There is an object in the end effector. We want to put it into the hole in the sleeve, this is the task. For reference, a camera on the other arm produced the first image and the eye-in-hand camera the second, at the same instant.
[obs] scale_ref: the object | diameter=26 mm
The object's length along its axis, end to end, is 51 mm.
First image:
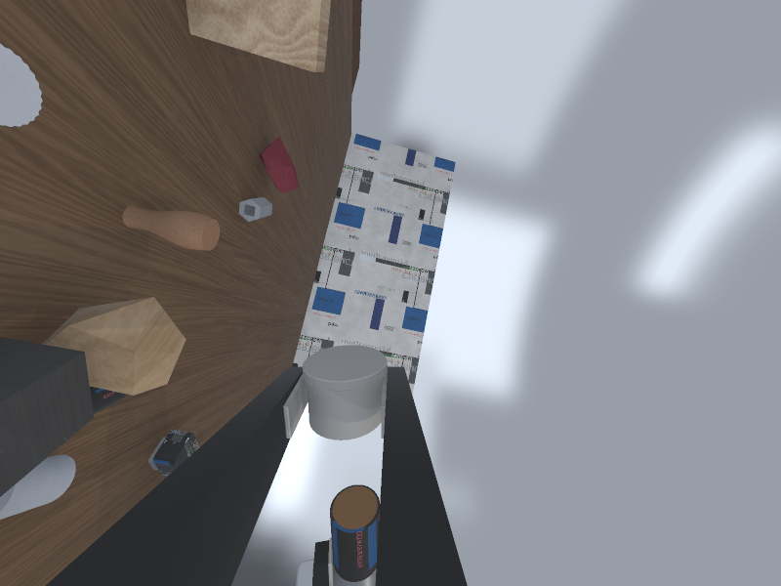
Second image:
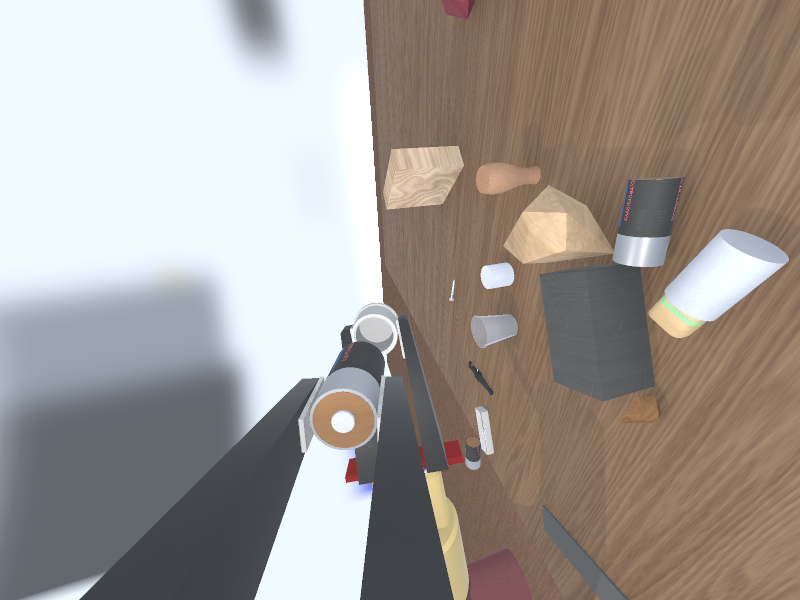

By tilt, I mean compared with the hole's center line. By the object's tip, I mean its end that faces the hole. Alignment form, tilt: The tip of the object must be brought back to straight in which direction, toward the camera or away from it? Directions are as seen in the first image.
The tip must be brought back 2° away from the camera.
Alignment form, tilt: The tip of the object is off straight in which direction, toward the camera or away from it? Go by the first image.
The tip is off straight by 2° toward the camera.
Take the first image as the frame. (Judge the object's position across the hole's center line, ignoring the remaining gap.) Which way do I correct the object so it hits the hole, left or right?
left
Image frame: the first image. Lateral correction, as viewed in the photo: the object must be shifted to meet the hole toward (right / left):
Left
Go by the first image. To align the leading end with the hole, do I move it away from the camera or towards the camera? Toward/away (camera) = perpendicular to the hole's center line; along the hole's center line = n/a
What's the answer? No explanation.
towards
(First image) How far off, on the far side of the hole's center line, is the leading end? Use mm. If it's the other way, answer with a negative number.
6.7
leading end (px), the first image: [355, 506]
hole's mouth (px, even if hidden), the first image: [347, 415]
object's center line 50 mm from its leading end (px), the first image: [358, 578]
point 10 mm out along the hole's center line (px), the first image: [347, 434]
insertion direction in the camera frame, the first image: [0.00, -0.98, -0.18]
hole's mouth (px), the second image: [374, 336]
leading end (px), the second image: [361, 363]
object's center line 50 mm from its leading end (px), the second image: [343, 420]
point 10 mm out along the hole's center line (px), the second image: [373, 341]
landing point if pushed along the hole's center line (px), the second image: [370, 327]
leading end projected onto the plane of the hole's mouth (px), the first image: [352, 406]
